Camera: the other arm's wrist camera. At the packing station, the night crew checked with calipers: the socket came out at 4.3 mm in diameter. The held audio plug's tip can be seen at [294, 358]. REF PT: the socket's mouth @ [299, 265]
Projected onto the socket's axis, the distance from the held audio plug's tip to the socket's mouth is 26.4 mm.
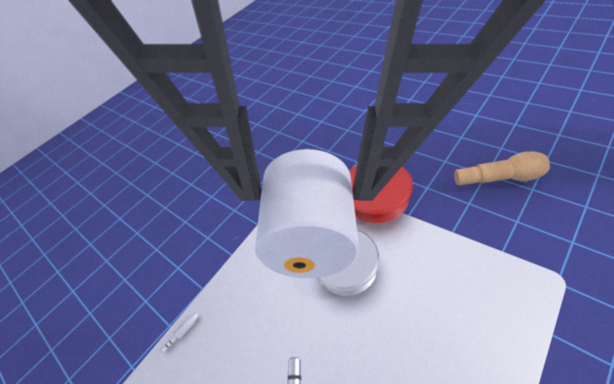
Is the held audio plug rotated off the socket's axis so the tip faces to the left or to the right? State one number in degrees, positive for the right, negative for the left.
-0.6

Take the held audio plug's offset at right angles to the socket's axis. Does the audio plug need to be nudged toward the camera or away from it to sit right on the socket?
Toward it

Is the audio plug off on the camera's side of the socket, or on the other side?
the other side
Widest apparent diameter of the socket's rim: 14 px
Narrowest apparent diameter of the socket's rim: 7 px
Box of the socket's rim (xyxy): [292, 261, 306, 268]
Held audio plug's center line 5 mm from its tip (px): [294, 379]
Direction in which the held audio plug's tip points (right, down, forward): [-0.01, -0.77, 0.64]
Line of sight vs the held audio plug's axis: 76.6°
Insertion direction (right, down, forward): [0.00, -0.75, 0.66]
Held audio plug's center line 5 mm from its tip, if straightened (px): [294, 379]
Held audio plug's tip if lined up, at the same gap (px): [297, 356]
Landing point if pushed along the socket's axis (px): [296, 267]
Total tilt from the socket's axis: 2.1°
